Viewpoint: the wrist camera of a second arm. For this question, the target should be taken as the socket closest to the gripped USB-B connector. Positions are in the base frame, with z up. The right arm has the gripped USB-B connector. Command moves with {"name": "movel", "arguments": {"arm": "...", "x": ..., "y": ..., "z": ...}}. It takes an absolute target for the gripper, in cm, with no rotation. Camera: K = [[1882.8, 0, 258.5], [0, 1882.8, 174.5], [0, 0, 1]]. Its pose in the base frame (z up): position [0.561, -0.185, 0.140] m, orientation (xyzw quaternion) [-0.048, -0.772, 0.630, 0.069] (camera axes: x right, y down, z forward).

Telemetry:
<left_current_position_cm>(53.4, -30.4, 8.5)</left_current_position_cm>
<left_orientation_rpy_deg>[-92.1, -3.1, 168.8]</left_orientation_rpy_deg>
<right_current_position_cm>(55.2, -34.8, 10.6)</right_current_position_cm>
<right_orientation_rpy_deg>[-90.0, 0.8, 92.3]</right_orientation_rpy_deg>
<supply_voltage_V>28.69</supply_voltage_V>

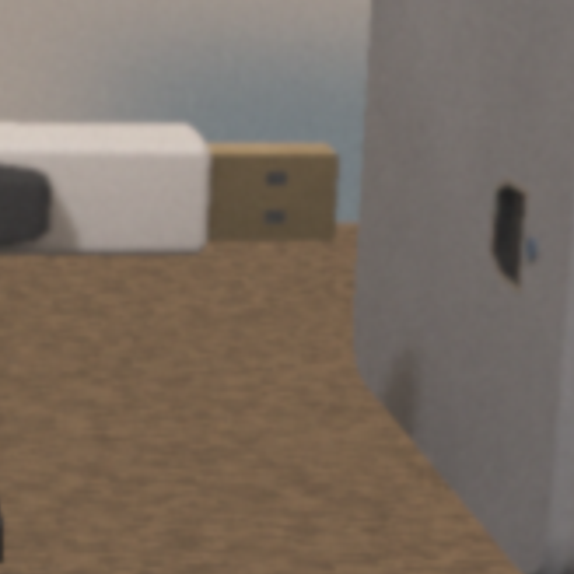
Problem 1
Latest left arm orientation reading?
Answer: [-92.1, -3.1, 168.8]
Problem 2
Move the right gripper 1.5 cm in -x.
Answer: {"name": "movel", "arguments": {"arm": "right", "x": 53.7, "y": -34.8, "z": 10.6}}
